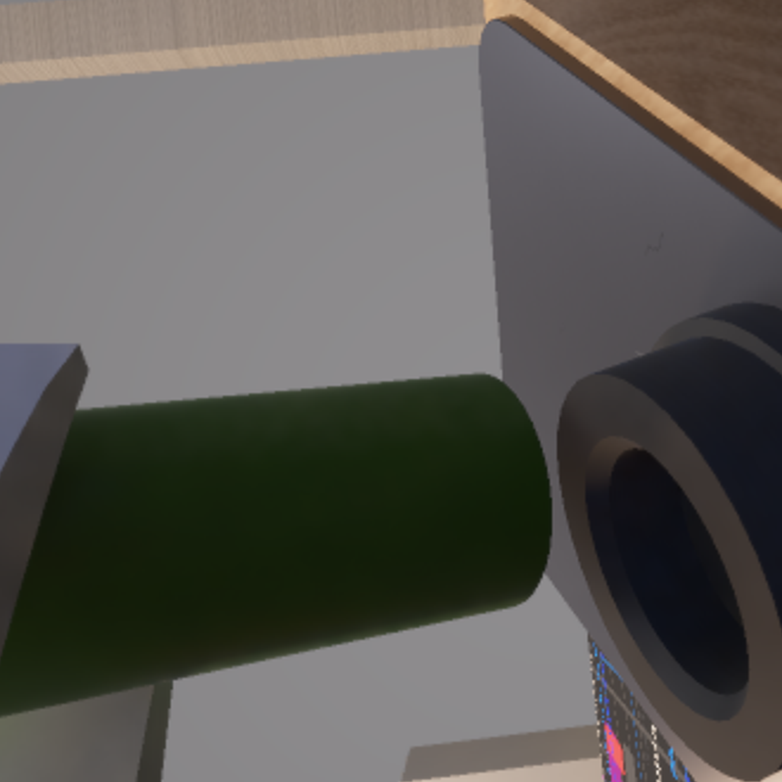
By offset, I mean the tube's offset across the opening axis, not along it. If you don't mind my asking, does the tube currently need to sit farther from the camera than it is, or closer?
closer

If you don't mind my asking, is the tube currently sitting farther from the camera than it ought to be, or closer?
farther

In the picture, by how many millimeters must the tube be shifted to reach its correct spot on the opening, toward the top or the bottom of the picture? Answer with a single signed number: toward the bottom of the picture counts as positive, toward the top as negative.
+16 mm

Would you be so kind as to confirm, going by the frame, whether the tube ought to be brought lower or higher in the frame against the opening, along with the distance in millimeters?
Lower, 16 mm

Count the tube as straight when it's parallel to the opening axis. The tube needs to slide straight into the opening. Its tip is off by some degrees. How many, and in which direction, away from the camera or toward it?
13 degrees, away from the camera.

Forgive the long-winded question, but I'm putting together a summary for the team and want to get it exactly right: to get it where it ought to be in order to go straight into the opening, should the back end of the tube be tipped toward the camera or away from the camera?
Away

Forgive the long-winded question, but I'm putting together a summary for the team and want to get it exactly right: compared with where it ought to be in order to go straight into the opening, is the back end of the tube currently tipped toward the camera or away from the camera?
Toward

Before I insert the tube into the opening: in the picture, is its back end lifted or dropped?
Lifted

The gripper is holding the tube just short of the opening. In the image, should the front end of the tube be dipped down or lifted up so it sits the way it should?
up

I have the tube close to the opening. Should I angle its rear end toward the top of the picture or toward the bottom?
Bottom
